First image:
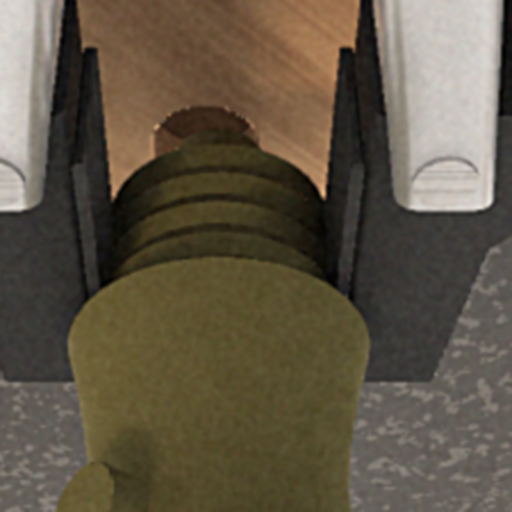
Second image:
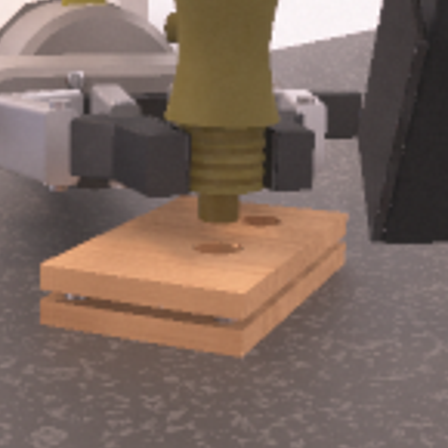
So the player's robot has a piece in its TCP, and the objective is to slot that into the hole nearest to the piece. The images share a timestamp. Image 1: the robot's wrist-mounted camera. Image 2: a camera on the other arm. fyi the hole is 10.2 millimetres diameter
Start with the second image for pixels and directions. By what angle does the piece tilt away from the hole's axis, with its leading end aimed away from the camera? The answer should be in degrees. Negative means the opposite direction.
0

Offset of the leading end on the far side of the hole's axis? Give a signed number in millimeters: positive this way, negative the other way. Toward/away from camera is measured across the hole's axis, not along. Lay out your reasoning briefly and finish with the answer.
The second image: leading end at (218, 219), hole at (217, 247)
The first image: leading end at (218, 161), hole at (205, 145)
Let g be the gap along the axis, d the offset away from the second image's camera, and s the offset to the right in the second image
s ≈ 0.0 mm
In the second image it looks 6.3 mm out along the axis: 0.97 g + 0.26 d = 6.3
In the first image it looks 1.4 mm out along the axis: 0.7 g - 0.67 d + 0.25 s = 1.4
Solving: g = 5.5 mm, d = 3.7 mm
Answer: 3.7
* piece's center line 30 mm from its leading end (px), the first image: (219, 437)
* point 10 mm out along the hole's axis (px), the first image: (203, 222)
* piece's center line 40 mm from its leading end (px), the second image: (224, 34)
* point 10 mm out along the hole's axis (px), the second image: (218, 202)
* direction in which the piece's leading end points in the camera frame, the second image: [-0.03, 0.98, 0.19]
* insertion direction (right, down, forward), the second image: [-0.02, 0.98, 0.20]
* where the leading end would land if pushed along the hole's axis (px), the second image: (217, 243)
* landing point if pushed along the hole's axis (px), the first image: (219, 120)
